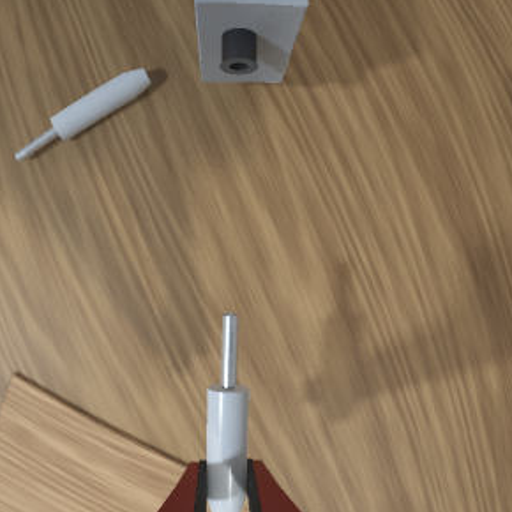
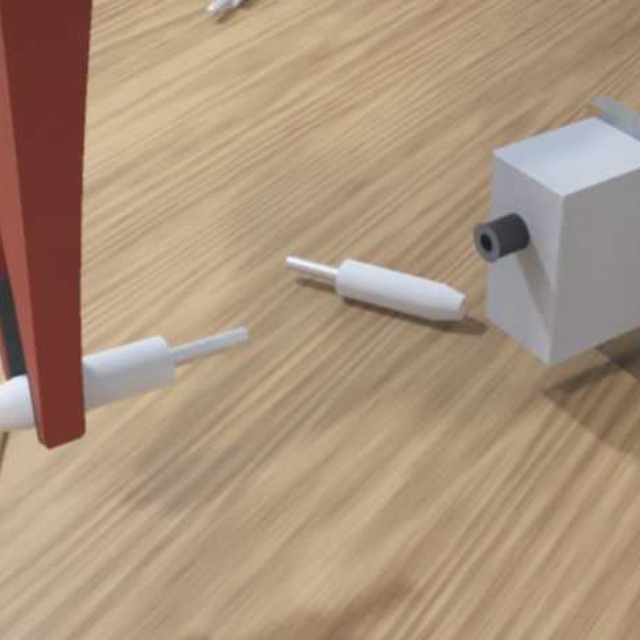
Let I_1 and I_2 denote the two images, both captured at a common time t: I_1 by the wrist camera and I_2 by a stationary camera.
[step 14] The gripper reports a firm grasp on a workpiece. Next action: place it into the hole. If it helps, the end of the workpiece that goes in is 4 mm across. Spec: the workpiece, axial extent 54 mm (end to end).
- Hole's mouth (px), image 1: (238, 66)
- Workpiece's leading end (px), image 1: (231, 313)
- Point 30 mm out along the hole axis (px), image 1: (237, 182)
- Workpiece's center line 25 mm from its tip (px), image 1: (227, 416)
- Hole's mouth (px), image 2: (486, 243)
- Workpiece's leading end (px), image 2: (247, 335)
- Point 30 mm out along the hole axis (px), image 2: (375, 285)
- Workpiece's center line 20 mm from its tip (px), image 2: (155, 363)
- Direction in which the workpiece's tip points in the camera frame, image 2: [0.85, -0.25, 0.47]
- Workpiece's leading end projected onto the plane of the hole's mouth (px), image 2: (481, 246)
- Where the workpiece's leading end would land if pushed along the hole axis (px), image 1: (232, 69)
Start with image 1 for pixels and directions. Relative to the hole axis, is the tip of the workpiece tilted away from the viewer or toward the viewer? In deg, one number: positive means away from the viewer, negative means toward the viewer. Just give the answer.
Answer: 3
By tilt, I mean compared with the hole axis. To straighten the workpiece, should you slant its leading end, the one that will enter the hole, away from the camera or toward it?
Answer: toward
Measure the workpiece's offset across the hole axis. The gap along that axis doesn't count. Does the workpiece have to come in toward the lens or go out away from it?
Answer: in
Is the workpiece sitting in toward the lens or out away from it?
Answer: out
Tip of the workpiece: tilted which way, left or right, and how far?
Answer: 3° to the right
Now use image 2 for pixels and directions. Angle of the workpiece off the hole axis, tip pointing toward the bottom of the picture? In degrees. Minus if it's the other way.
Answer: 4
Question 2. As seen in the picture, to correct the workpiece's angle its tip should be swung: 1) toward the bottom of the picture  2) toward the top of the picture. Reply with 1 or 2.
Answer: 2
